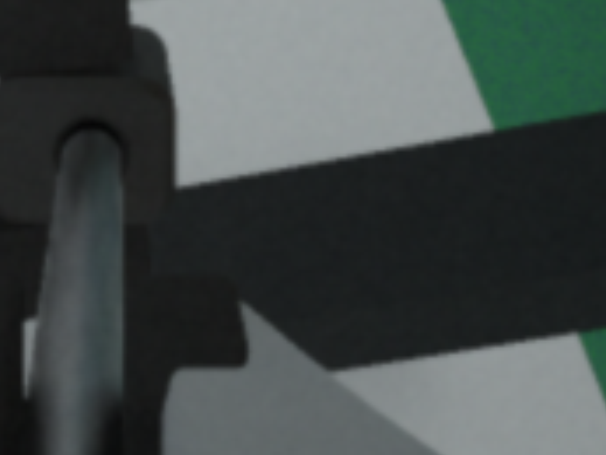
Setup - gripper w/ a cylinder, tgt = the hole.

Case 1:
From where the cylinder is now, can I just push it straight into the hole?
Yes. It's lined up and straight, so push it straight in.
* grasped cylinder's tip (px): [91, 160]
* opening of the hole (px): [91, 153]
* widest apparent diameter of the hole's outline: 63 px
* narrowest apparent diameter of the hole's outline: 63 px
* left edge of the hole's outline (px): [60, 151]
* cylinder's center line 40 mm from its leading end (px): [75, 378]
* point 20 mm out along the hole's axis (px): [85, 235]
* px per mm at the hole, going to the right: 8.7
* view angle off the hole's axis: 21°
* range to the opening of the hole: 12.1 cm
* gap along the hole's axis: 1.8 mm
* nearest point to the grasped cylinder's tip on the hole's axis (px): [91, 159]
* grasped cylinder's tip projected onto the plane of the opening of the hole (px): [91, 154]
